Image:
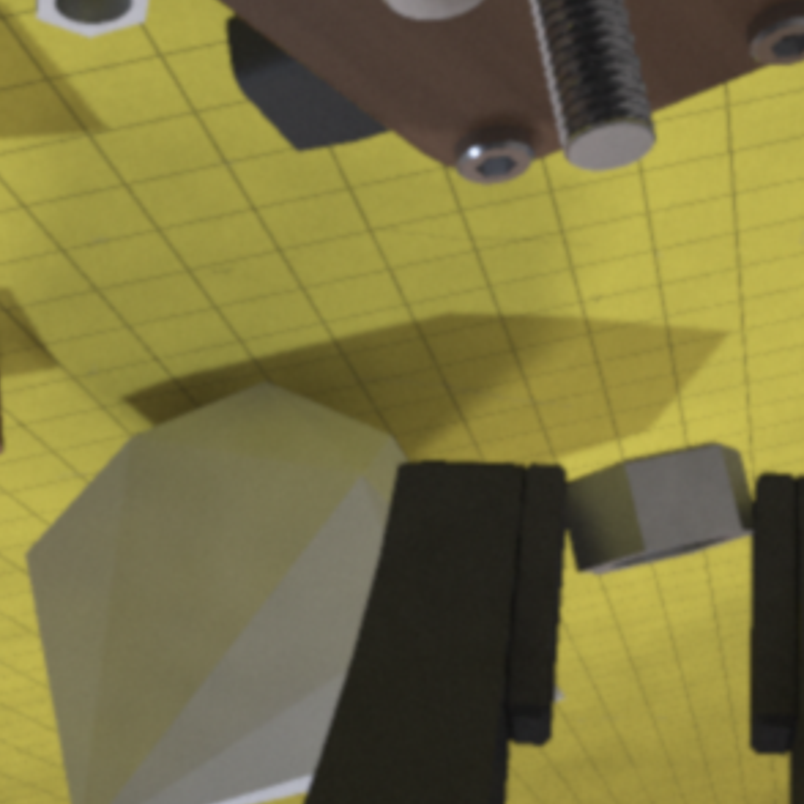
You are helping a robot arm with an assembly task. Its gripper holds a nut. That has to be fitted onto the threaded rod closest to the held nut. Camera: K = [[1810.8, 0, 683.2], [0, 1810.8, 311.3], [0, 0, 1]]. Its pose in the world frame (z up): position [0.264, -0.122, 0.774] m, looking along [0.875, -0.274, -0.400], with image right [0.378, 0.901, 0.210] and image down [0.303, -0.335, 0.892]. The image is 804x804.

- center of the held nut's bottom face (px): (649, 464)
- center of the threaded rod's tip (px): (611, 148)
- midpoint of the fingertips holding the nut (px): (660, 486)
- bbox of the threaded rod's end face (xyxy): [564, 123, 656, 171]
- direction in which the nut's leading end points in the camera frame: [-0.24, -0.95, 0.20]
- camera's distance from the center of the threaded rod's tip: 11.2 cm
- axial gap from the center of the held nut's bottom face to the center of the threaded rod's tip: 20.9 mm
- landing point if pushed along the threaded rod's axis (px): (580, 151)
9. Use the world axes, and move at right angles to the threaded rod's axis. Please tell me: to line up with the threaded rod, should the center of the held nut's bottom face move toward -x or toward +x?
+x
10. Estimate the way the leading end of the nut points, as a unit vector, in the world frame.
[-0.21, 0.05, -0.98]
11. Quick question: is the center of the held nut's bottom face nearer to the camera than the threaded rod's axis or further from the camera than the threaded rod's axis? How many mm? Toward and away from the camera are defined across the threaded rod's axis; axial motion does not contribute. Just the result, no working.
nearer, 0.4 mm
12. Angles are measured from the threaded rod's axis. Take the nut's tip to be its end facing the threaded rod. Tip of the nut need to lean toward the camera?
No
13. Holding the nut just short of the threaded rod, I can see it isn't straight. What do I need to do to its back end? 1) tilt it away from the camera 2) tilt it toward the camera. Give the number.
2
